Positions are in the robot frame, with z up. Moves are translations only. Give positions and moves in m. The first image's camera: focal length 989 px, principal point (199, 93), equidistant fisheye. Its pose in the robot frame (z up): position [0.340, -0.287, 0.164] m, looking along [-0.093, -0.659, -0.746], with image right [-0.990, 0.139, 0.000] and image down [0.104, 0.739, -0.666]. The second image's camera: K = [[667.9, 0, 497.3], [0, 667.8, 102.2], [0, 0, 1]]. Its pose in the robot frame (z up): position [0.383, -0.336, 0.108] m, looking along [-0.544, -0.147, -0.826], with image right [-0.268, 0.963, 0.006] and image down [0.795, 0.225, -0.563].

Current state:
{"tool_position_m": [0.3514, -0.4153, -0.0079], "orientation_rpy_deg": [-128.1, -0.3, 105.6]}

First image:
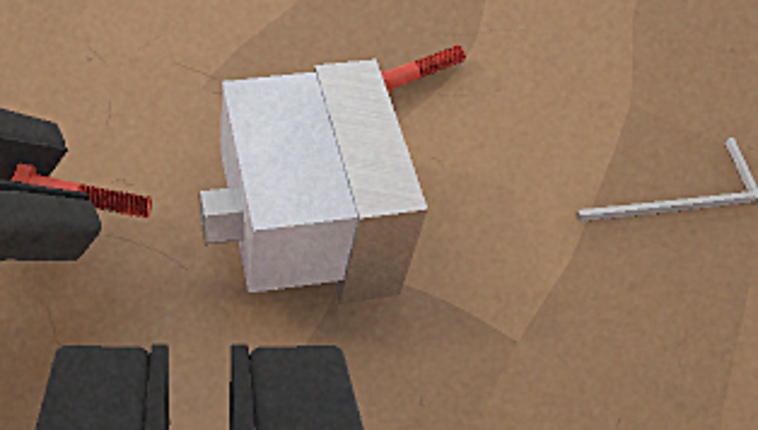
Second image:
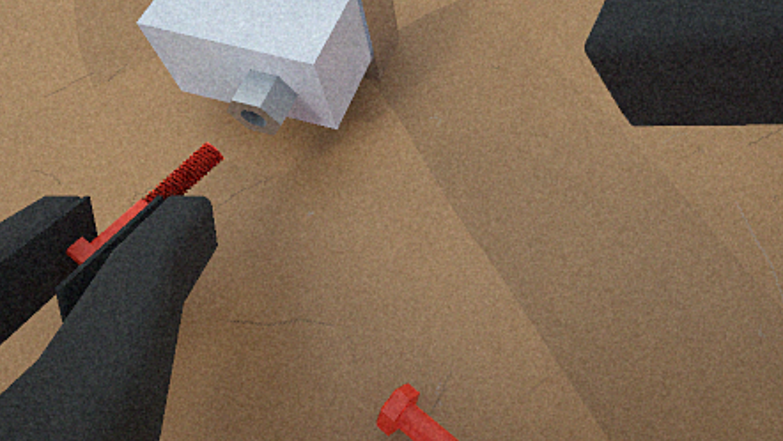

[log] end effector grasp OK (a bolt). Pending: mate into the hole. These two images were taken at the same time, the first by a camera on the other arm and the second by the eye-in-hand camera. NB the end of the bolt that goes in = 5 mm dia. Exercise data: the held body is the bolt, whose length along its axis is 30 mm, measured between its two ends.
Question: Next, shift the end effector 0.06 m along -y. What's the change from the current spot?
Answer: [0.0000, -0.0600, 0.0000]
